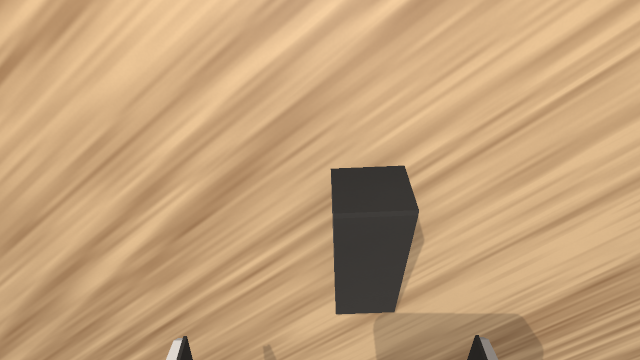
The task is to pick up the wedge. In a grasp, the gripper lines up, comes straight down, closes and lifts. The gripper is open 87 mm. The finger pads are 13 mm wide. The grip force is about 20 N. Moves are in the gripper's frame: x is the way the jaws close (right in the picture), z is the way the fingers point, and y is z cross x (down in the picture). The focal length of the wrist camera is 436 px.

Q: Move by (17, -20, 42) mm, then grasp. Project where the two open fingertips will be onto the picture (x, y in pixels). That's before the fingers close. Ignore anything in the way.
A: (255, 213) and (492, 214)

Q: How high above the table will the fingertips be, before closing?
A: 7 mm

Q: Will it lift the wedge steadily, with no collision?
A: Yes
